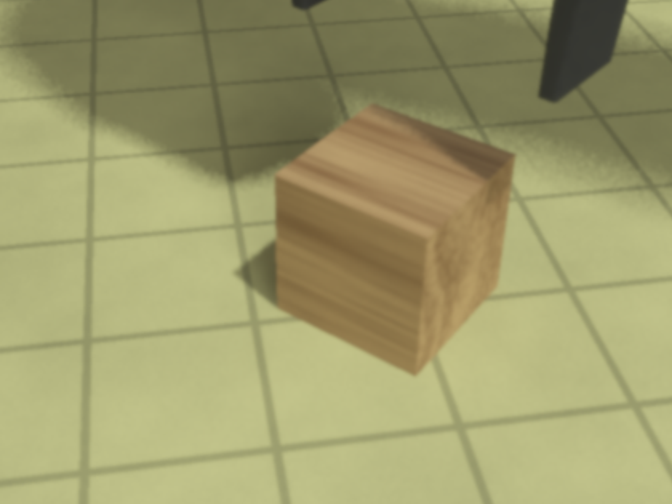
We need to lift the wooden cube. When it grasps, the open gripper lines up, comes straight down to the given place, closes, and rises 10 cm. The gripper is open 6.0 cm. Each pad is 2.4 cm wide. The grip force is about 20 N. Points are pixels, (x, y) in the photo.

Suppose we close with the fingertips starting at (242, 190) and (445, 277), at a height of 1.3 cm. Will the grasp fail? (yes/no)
yes
